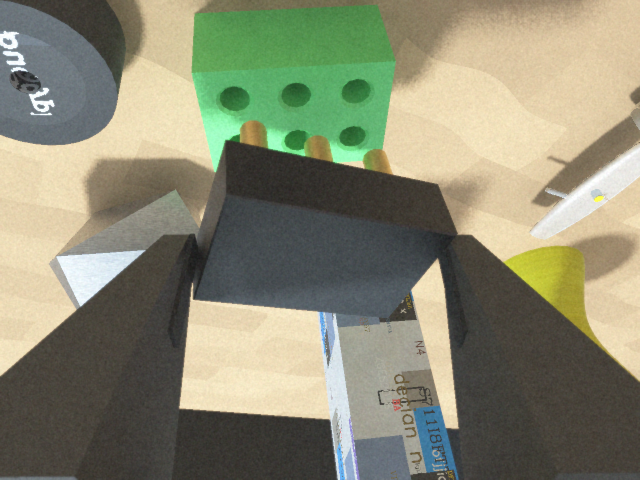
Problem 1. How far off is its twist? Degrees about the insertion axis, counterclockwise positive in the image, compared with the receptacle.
-21

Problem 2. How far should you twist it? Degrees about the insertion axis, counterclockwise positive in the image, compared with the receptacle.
+21

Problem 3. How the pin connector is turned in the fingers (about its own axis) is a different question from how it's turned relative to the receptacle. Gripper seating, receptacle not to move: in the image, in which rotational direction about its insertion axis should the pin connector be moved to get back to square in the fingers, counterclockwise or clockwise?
Counterclockwise

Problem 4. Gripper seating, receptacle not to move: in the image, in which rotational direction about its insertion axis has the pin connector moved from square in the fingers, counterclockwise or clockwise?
Clockwise

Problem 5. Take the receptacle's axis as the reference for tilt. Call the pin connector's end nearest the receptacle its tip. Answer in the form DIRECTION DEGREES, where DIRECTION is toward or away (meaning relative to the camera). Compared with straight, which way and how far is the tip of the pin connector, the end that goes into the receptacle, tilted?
away 5

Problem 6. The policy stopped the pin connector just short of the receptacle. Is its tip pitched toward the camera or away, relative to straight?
Its tip is pitched away from the camera.
